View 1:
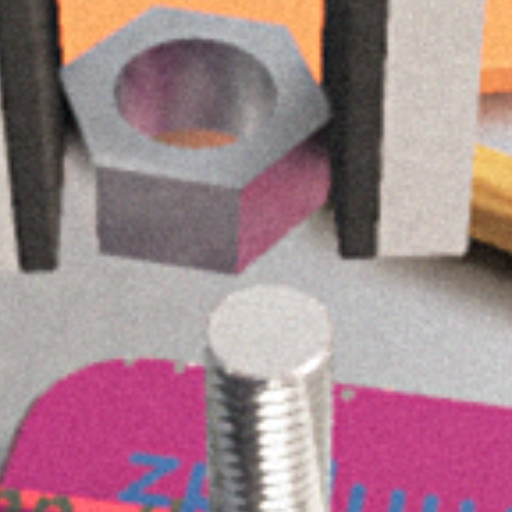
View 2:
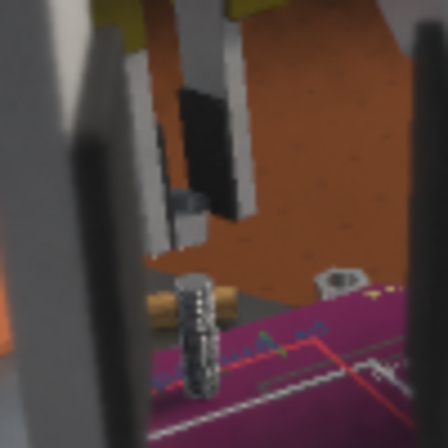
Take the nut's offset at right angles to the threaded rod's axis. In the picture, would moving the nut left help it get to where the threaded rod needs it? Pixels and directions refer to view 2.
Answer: No

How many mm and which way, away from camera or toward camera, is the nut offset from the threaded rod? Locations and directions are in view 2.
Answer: 3.5 mm toward the camera.

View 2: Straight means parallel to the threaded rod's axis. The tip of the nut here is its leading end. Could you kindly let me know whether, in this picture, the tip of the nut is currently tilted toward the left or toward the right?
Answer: The tip is tilted toward the left.

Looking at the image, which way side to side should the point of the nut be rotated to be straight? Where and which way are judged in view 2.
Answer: Right

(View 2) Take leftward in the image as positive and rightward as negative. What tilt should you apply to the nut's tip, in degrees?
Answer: -3.7°
